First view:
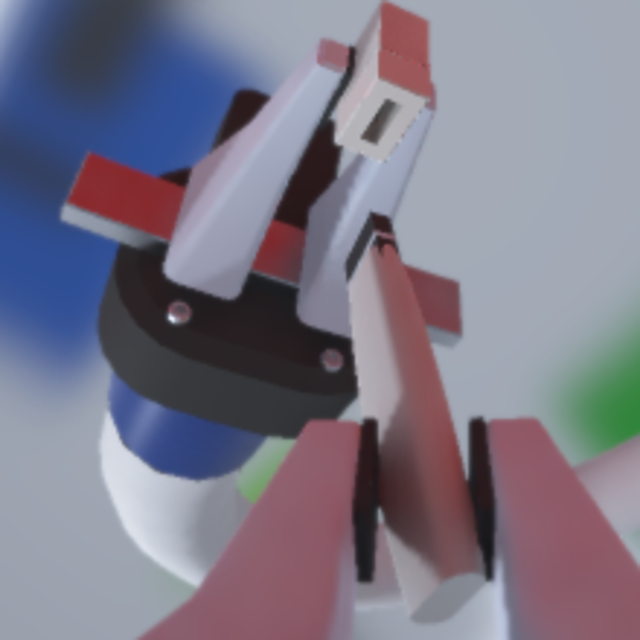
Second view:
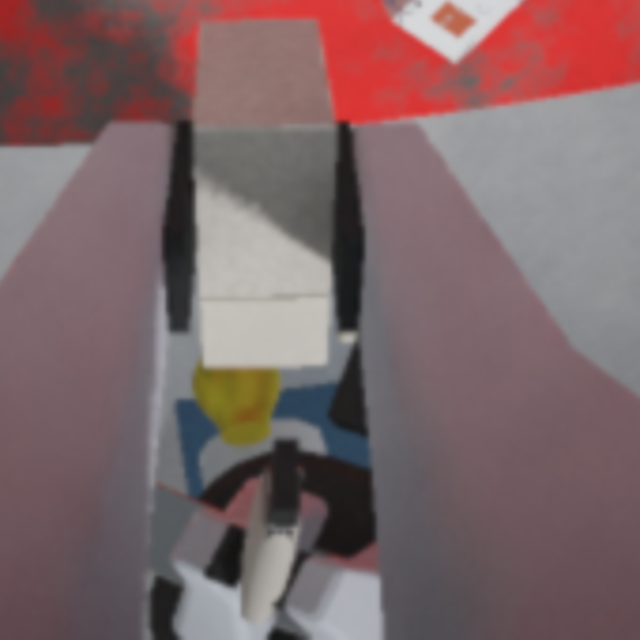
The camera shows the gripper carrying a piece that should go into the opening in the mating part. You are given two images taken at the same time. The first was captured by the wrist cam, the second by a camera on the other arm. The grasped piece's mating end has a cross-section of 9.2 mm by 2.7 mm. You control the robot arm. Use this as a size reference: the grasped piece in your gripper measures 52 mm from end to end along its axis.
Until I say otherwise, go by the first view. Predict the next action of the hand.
Swing the piece's rear end 9° to the left and 12° further from the camera, pivoting on its leading end. Twist it 3° clockwise, as seen from its rear end. Move the piece 0.12 cm to the right and 0.37 cm further from the camera. Then slide it straight in.
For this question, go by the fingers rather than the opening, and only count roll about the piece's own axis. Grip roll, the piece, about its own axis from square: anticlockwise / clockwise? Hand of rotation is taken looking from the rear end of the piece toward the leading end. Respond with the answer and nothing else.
clockwise
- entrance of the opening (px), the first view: (381, 122)
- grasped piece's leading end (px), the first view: (366, 239)
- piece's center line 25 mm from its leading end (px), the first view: (395, 375)
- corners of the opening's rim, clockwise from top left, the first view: (386, 98), (403, 105), (376, 145), (359, 138)
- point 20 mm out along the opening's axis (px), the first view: (376, 210)
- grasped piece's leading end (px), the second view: (286, 473)
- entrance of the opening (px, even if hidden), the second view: (261, 303)
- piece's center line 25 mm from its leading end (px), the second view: (269, 543)
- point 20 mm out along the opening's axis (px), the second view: (262, 444)
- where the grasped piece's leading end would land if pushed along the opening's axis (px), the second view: (291, 281)
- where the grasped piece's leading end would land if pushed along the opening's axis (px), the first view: (374, 104)
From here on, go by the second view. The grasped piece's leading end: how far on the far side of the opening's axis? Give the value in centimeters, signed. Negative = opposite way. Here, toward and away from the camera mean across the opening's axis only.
+0.30
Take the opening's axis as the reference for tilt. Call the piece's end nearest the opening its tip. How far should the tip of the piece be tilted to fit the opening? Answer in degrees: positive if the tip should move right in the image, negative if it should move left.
-4°
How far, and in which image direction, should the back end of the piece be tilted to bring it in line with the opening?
4° to the right
